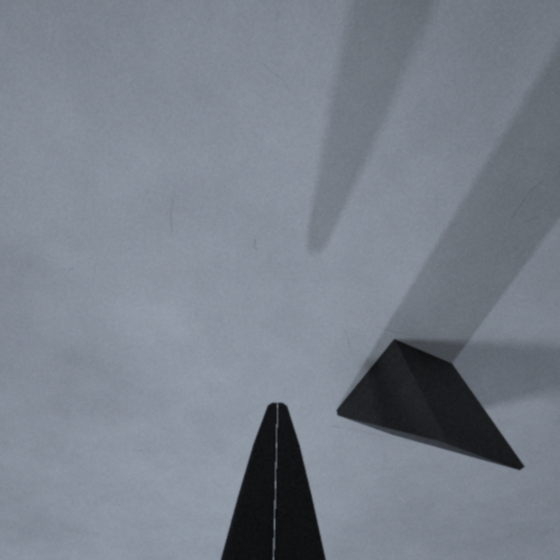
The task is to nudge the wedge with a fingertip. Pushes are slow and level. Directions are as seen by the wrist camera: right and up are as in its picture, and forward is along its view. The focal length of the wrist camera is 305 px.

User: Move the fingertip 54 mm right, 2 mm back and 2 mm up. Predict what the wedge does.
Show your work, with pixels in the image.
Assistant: The push goes from (277, 406) to (433, 402).
In the image, it goes mostly right.
The center of mass is at (413, 406). Projected to the push's height, it's at (421, 424).
The push's line passes above the center of mass.
Pushing right, above the center of mass, turns it clockwise.
Answer: It slides, and turns clockwise by about 30° (seen from above).

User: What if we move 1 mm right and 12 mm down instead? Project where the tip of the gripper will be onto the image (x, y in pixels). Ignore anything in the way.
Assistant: (280, 441)

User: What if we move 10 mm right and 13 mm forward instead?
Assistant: (302, 393)

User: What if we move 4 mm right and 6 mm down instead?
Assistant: (290, 422)
